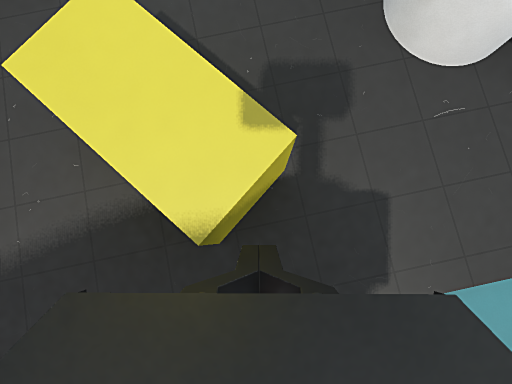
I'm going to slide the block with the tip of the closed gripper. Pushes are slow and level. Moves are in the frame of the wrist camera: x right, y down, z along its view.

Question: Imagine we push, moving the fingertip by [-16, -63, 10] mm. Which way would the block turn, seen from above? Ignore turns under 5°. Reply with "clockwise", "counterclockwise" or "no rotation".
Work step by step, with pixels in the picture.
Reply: The push goes from [259, 256] to [229, 132].
In the picture, it goes mostly up.
The center of mass is at [168, 126]. Projected to the push's height, it's at [165, 123].
The push's line passes right of the center of mass.
Pushing up, right of the center of mass, turns it counterclockwise.
Answer: counterclockwise

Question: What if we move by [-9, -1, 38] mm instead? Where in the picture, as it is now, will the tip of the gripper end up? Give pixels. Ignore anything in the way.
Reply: [243, 243]

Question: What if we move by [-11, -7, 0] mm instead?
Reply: [237, 242]

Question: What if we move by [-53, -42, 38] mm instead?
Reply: [172, 175]

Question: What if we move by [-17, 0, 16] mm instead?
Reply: [226, 250]

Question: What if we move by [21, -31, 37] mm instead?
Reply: [293, 193]

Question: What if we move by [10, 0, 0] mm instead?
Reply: [279, 256]
